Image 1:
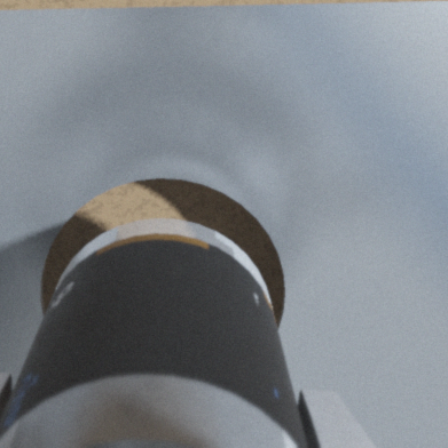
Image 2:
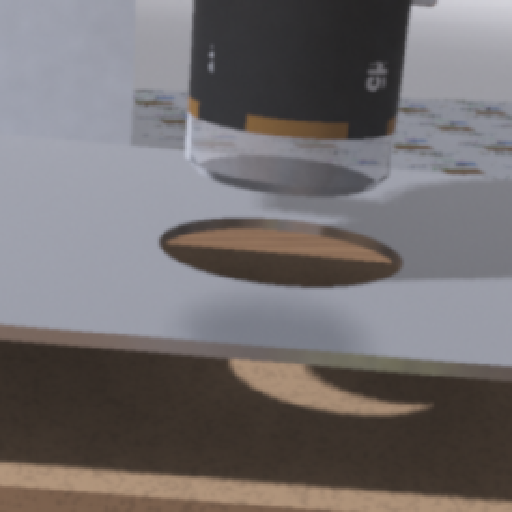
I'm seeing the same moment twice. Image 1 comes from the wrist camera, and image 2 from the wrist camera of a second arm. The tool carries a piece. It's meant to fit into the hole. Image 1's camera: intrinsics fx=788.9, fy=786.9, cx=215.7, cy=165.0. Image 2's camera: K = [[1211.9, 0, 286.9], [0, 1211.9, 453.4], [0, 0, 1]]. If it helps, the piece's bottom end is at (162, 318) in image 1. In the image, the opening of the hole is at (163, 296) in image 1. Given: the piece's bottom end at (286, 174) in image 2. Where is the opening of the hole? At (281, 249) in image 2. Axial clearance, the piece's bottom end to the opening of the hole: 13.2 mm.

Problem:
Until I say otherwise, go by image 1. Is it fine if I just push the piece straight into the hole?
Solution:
Yes. It's lined up and straight, so push it straight in.
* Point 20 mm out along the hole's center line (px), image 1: (159, 350)
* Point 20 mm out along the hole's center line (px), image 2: (291, 130)
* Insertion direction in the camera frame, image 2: [-0.09, 0.90, 0.42]
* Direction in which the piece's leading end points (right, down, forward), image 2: [-0.09, 0.90, 0.42]
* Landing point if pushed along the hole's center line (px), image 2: (279, 252)
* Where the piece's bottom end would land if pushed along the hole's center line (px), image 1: (164, 285)
